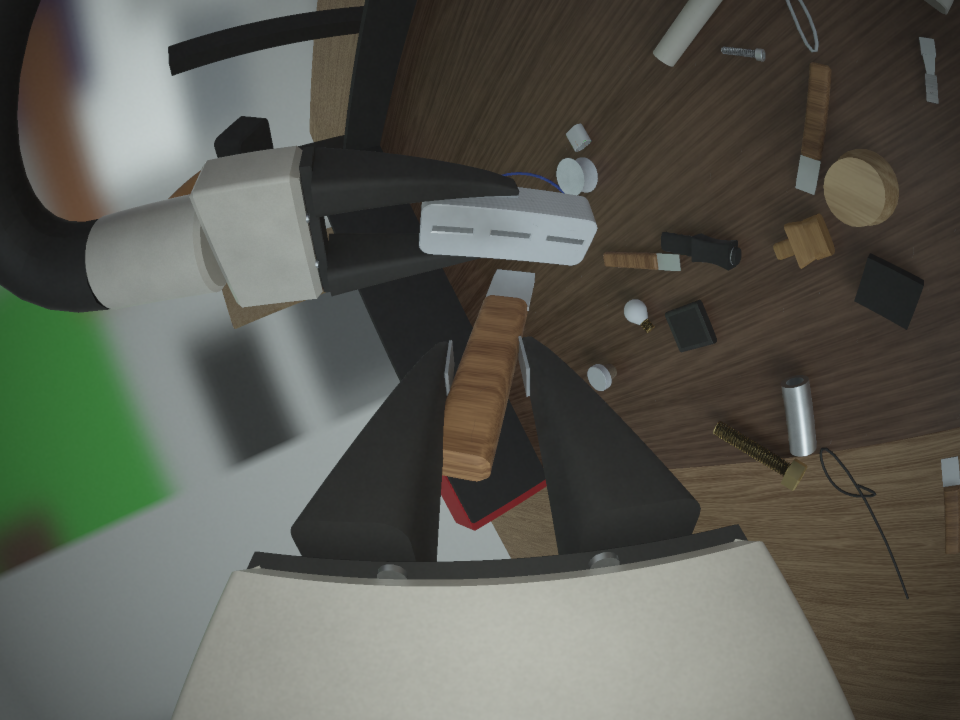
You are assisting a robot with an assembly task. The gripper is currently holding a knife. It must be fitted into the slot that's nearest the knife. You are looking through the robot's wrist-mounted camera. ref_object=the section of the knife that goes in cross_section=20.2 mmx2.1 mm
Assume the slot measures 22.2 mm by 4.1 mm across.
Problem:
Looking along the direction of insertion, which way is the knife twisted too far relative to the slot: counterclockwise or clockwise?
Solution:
counterclockwise
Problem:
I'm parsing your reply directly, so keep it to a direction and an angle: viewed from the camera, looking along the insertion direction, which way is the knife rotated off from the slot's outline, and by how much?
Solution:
counterclockwise 11°
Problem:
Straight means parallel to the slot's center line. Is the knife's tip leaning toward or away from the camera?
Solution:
It's leaning away from the camera.
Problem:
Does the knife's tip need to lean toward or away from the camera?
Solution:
It needs to lean toward the camera.
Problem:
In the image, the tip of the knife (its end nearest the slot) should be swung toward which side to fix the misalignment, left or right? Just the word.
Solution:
left
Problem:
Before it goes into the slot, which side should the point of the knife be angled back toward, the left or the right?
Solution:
It should be angled back toward the left.
